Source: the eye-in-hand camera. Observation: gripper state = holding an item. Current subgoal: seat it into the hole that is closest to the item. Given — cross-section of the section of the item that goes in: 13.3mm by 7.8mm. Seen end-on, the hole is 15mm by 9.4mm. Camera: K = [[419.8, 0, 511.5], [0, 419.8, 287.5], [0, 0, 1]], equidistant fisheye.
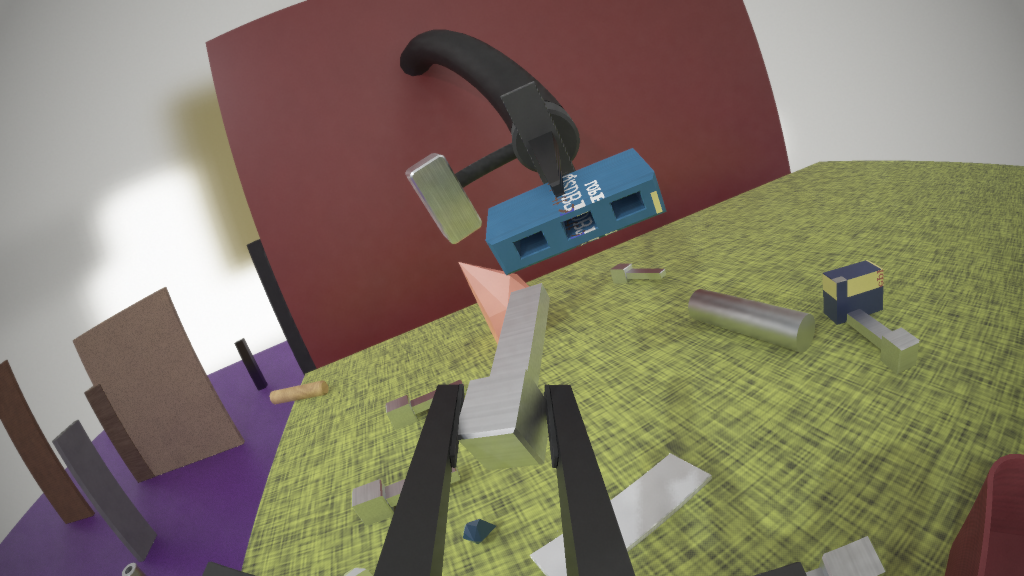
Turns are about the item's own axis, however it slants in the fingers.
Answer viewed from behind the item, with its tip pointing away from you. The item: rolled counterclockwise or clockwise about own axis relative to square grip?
Counterclockwise

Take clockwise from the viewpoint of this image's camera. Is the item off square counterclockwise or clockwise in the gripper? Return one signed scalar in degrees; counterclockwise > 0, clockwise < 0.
27

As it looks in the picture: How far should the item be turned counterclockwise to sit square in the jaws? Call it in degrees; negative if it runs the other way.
-27
